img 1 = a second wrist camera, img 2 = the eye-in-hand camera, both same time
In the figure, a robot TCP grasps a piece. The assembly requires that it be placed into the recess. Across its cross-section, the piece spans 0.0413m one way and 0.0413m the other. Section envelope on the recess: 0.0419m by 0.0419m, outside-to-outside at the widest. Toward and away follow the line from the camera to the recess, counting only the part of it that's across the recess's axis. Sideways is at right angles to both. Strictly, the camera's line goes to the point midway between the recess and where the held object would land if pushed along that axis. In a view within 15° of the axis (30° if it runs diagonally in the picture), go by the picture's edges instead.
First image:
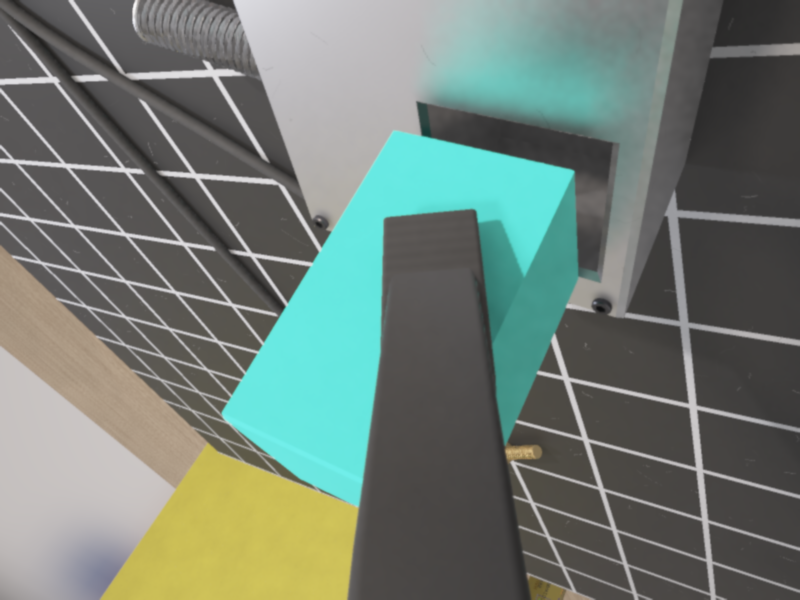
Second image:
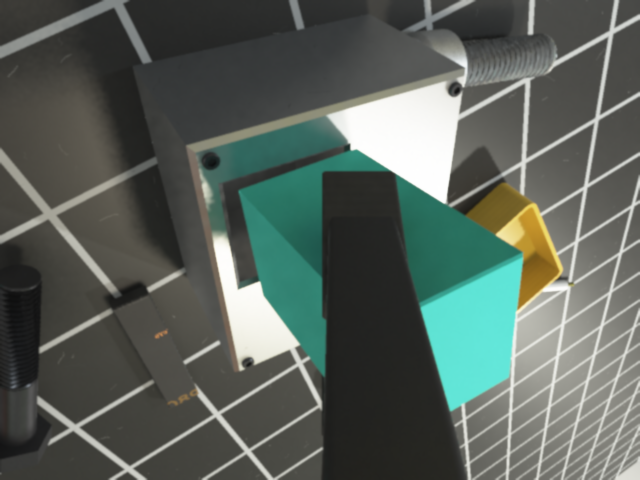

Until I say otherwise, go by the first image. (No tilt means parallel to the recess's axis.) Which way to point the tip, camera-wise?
Away from the camera.
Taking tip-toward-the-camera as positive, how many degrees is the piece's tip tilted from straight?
8 degrees
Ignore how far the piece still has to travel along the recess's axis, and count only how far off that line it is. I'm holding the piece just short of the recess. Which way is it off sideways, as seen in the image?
Left.
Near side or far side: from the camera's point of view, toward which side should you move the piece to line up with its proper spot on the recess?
Near side
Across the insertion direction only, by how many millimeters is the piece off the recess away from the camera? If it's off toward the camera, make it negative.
+1.4 mm
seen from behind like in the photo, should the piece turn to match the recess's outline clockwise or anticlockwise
clockwise
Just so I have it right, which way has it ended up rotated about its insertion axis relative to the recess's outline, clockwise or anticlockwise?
Anticlockwise
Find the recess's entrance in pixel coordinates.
(513, 197)
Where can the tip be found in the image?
(492, 206)
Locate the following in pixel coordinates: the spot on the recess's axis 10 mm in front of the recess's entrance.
(497, 227)
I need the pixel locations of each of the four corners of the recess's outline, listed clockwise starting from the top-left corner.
(423, 108), (610, 148), (595, 277), (442, 233)
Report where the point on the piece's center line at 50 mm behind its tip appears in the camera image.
(396, 392)
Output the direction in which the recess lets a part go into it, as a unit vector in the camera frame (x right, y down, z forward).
[0.45, -0.75, 0.48]
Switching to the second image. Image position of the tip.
(307, 222)
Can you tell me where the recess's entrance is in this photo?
(292, 219)
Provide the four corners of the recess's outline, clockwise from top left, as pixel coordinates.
(224, 186), (346, 148), (345, 245), (241, 285)
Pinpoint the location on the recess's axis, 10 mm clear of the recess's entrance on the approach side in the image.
(305, 236)
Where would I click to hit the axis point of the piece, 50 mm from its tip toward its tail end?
(395, 305)
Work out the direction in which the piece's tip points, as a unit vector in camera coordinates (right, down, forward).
[-0.48, -0.45, 0.75]
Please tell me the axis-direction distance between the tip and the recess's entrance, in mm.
4.3 mm
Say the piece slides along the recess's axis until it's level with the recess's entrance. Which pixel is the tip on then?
(301, 215)
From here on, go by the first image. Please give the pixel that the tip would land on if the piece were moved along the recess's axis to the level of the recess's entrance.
(499, 193)
